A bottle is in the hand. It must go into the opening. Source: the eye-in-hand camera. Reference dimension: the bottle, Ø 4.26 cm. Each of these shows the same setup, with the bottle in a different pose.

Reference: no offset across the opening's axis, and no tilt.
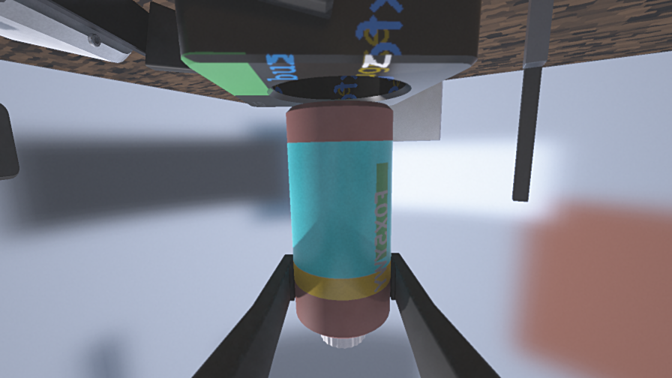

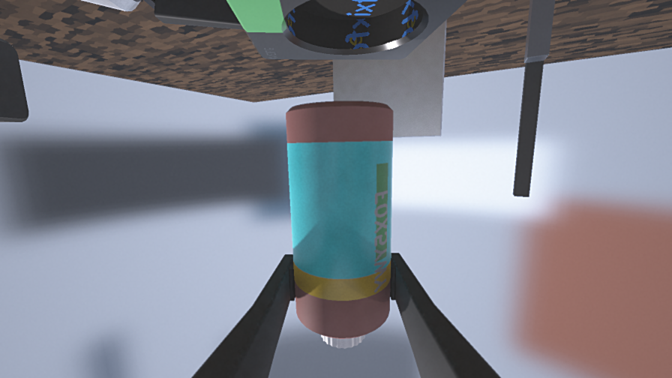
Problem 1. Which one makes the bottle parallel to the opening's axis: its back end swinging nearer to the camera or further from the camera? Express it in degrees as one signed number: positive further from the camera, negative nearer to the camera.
0
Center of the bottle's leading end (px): (339, 108)
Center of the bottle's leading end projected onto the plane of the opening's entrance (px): (337, 28)
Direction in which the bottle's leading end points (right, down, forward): [-0.02, -0.98, -0.18]

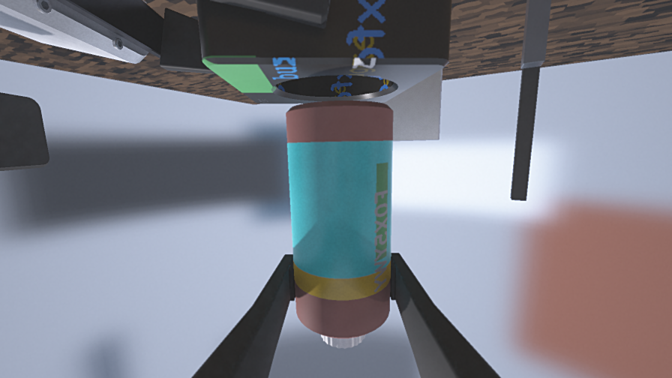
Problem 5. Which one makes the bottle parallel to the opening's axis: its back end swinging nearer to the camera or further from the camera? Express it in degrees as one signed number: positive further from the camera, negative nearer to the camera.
0
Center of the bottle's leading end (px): (339, 108)
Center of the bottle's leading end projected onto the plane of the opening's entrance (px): (338, 84)
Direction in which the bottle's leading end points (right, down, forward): [-0.02, -0.98, -0.18]
